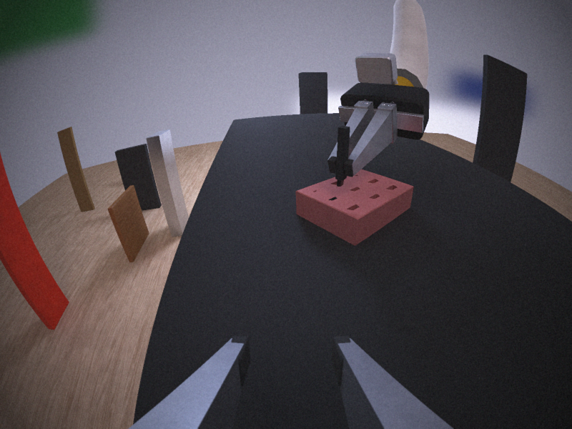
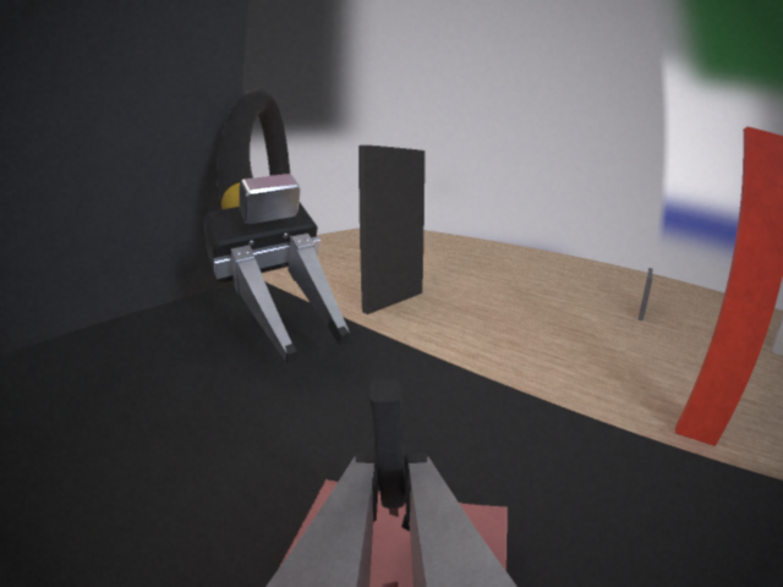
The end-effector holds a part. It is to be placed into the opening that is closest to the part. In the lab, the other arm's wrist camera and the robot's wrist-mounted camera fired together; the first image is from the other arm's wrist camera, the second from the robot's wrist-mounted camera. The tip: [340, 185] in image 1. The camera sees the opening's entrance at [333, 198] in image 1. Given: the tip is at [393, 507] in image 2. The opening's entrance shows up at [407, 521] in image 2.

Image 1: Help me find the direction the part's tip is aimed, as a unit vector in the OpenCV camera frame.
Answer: [0.02, 0.85, 0.53]
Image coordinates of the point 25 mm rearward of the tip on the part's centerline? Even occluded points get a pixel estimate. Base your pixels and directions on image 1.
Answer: [342, 159]
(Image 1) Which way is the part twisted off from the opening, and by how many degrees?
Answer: Counterclockwise, 14°
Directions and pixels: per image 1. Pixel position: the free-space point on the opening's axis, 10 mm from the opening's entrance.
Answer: [333, 189]
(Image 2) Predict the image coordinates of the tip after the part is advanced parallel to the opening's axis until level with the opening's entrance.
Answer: [393, 527]
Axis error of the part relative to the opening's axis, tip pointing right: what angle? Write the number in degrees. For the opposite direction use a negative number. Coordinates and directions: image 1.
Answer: -2
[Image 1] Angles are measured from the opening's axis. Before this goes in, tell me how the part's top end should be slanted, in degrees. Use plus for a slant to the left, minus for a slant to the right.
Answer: +2°
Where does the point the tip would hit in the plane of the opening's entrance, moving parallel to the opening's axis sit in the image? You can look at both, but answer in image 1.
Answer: [339, 199]
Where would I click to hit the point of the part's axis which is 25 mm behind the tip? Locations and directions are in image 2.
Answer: [390, 464]
